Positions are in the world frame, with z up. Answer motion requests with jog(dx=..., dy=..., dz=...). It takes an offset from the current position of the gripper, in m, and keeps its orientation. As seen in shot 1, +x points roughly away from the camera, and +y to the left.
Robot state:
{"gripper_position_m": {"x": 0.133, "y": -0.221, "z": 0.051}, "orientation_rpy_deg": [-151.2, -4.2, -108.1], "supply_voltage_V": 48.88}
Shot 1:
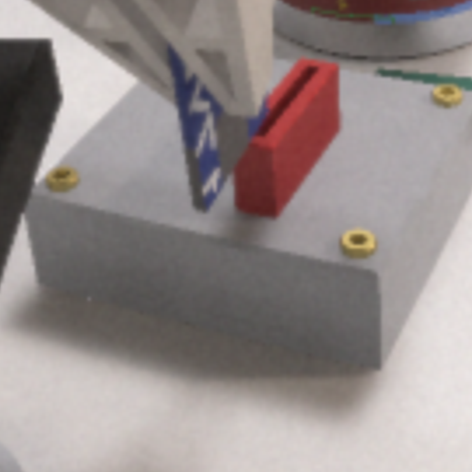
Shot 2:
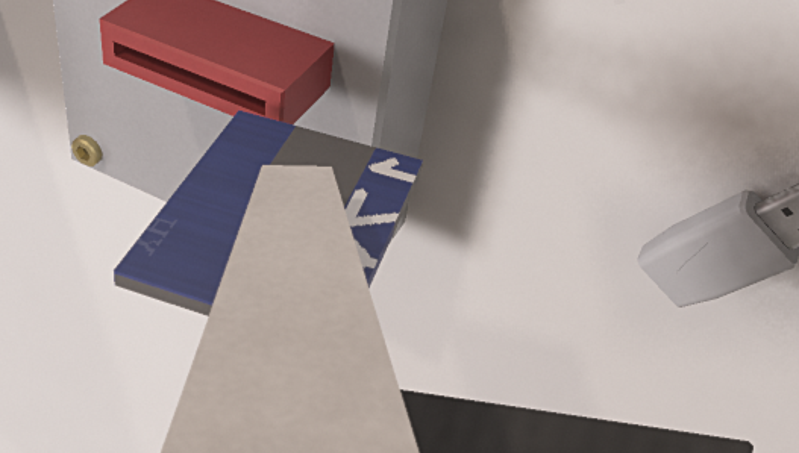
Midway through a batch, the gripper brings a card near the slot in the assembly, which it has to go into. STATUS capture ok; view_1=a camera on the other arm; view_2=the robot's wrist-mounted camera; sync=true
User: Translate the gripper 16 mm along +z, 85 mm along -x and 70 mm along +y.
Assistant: jog(dx=-0.085, dy=0.070, dz=0.016)
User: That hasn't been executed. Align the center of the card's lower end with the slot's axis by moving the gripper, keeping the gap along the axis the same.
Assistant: jog(dx=0.021, dy=-0.007, dz=0.000)
